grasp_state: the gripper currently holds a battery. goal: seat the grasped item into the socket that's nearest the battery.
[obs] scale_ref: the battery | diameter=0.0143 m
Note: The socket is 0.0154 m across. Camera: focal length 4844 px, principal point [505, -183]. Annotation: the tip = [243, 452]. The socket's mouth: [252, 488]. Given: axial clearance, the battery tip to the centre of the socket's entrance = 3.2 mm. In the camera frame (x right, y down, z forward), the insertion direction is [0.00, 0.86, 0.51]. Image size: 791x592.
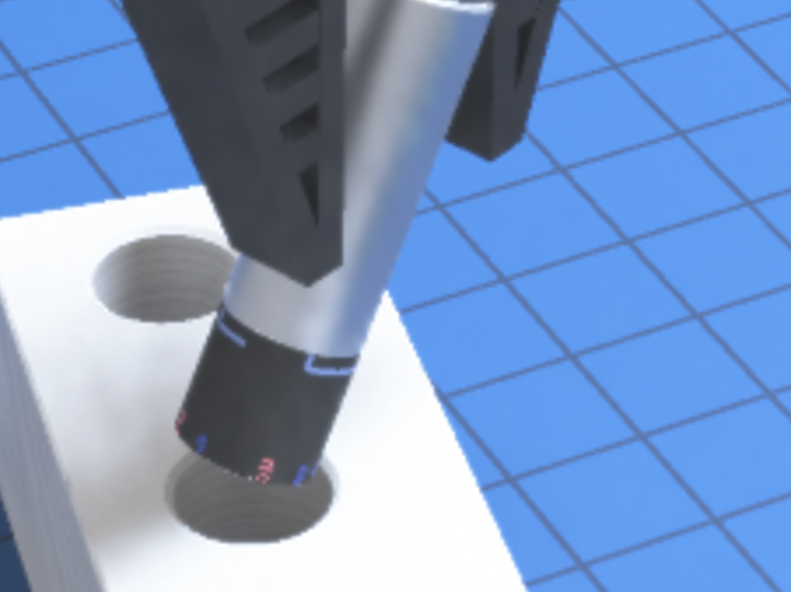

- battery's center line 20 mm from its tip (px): [315, 264]
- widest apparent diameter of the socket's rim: 161 px
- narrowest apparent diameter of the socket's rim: 101 px
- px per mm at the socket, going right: 10.5
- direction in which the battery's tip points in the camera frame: [-0.35, 0.92, 0.19]
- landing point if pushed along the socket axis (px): [244, 479]
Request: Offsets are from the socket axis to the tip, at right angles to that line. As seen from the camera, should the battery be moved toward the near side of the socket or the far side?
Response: near
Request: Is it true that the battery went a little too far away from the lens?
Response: Yes
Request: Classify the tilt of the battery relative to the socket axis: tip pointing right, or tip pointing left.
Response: left
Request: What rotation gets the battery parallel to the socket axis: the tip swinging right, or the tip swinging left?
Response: right
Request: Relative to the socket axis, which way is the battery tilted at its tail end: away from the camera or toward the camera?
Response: away
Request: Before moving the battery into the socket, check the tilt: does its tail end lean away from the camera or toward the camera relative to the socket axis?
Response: away
